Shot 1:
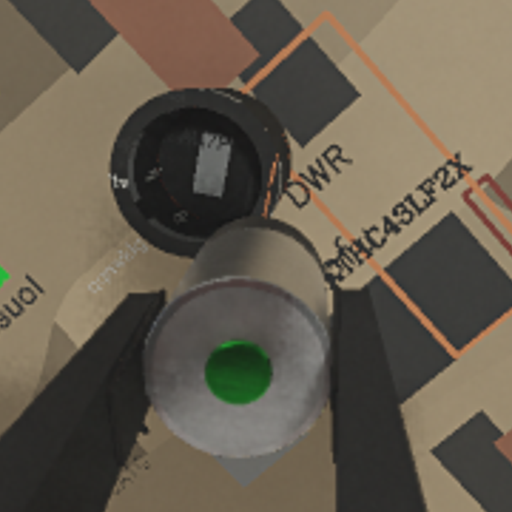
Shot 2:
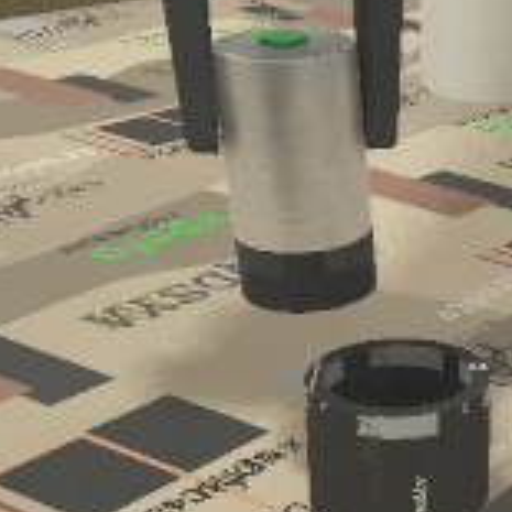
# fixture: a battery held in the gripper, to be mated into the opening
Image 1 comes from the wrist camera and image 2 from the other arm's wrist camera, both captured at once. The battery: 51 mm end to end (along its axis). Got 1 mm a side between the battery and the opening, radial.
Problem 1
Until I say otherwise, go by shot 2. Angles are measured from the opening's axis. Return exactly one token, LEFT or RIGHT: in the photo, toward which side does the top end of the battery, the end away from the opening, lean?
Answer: LEFT
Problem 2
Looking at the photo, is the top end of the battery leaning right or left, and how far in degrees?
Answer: Left, 3°
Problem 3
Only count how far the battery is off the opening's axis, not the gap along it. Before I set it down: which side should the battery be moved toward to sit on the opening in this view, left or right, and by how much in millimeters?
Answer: Right, 16.3 millimeters
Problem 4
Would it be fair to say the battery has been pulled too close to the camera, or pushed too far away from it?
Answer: pushed
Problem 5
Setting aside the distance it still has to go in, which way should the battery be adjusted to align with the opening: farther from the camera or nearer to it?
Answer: Nearer
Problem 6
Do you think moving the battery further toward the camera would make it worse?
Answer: No
